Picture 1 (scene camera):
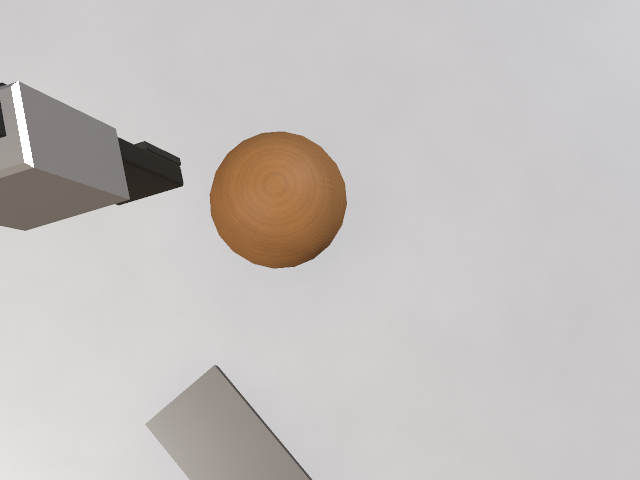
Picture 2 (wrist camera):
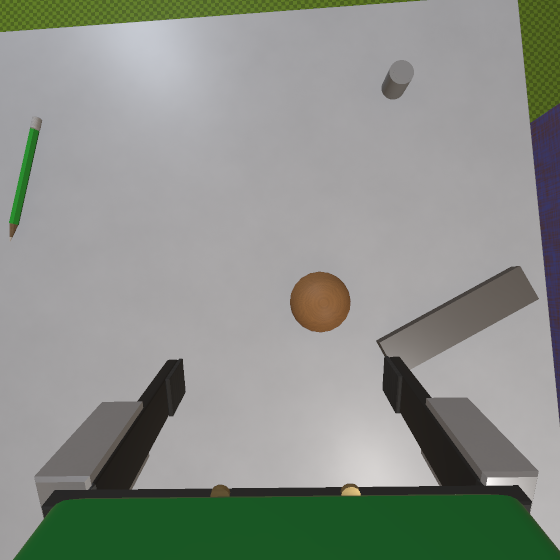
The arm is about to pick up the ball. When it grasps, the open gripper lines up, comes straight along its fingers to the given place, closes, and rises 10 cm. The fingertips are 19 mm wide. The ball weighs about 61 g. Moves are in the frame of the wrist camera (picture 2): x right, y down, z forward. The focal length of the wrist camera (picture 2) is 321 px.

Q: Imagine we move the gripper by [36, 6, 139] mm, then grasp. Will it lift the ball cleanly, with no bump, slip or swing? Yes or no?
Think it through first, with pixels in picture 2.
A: Open fingertips: [265, 338] and [373, 336]
Their height above the table: 30 mm
Way in: clear.
The fingers overlap it by 8 mm from their tips.
They meet a corner or a slope.
That's too steep for friction to hold.
Answer: No

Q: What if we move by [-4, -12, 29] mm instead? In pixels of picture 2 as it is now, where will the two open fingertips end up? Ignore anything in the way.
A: [192, 341] and [361, 339]

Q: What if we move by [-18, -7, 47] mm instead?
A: [177, 344] and [333, 342]

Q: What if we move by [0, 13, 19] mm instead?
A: [194, 387] and [372, 385]

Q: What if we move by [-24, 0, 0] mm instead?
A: [138, 375] and [336, 372]

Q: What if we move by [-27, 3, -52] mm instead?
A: [67, 426] and [355, 423]

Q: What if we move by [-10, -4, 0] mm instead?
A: [165, 367] and [363, 364]

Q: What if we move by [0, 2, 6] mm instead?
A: [187, 376] and [379, 374]
